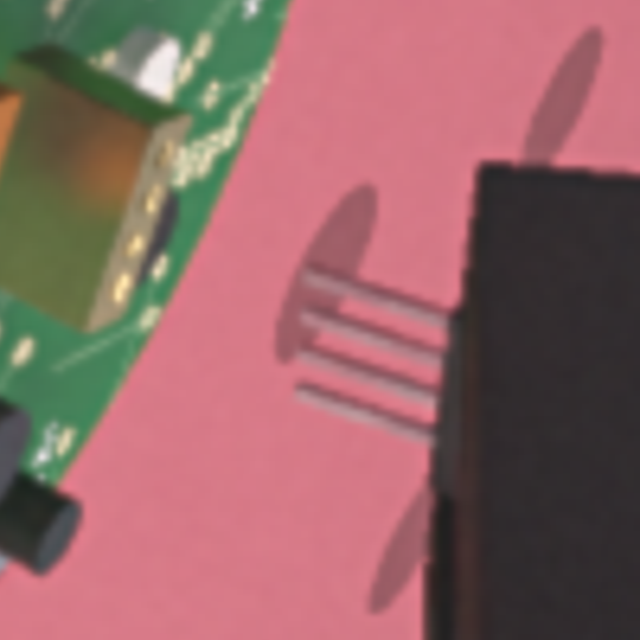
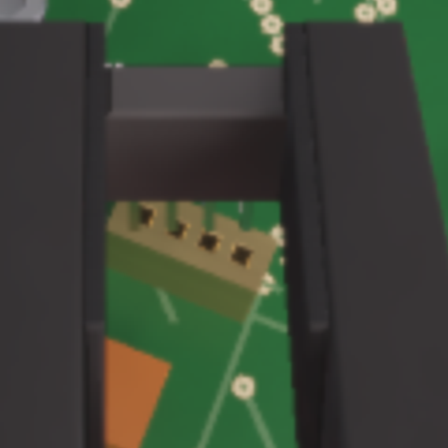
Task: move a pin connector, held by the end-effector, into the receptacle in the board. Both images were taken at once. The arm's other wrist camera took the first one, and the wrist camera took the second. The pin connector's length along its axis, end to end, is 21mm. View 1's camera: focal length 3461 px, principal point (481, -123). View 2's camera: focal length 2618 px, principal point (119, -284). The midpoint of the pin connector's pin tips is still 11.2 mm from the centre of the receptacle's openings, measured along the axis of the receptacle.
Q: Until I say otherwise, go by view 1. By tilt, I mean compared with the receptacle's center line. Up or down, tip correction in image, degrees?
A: Up 8°
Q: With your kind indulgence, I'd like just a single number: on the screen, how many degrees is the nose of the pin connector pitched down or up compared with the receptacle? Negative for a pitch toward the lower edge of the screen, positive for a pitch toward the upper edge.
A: -8°
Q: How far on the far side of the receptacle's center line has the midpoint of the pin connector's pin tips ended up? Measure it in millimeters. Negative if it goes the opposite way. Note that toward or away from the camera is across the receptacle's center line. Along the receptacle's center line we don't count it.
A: -2.9
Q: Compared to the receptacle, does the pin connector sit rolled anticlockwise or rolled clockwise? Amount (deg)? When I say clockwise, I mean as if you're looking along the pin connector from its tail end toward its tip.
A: anticlockwise, 21 degrees
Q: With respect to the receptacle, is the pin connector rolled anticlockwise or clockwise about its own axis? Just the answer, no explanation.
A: anticlockwise
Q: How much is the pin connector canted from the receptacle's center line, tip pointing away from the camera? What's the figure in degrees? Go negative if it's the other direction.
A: -2
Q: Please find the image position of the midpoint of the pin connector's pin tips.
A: (301, 331)
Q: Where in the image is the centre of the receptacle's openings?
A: (139, 223)
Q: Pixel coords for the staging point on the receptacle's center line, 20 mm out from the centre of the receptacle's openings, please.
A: (479, 398)
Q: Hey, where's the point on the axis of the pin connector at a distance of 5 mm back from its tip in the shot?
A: (395, 363)
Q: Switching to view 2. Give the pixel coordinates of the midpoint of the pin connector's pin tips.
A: (189, 226)
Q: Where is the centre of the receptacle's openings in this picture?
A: (192, 234)
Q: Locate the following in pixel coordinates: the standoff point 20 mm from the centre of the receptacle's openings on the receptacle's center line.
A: (223, 146)
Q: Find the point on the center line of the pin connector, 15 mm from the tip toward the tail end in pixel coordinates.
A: (194, 129)
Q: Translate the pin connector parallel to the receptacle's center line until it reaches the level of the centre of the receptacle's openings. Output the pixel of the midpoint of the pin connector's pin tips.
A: (174, 271)
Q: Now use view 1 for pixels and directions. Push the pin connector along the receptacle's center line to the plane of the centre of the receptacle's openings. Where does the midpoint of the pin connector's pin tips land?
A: (112, 233)
